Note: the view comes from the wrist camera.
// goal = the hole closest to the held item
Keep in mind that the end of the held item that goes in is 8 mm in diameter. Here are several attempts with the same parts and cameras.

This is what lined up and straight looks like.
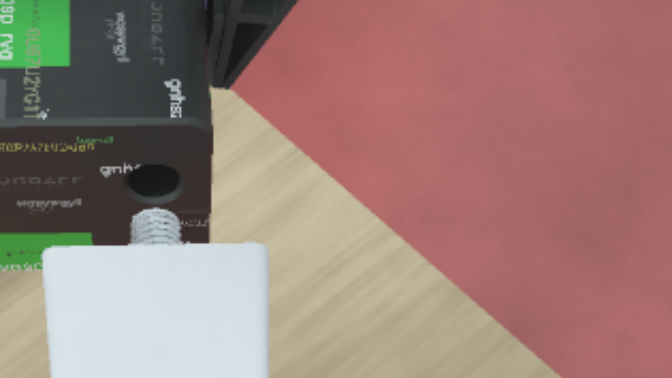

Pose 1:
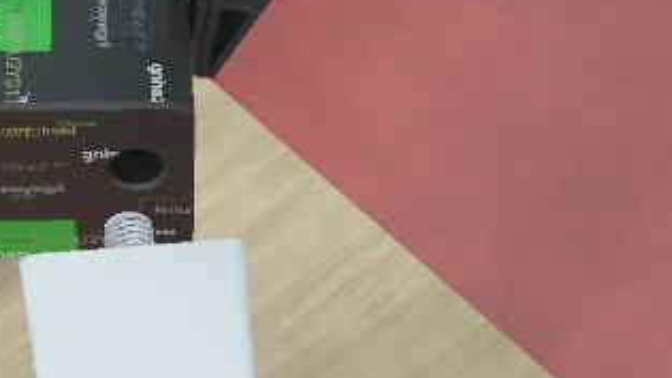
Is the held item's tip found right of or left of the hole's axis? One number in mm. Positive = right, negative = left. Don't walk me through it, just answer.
-1.6
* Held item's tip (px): [127, 226]
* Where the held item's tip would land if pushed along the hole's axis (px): [126, 178]
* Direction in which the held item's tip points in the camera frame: [-0.14, -0.90, 0.42]
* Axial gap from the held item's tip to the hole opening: 10.0 mm
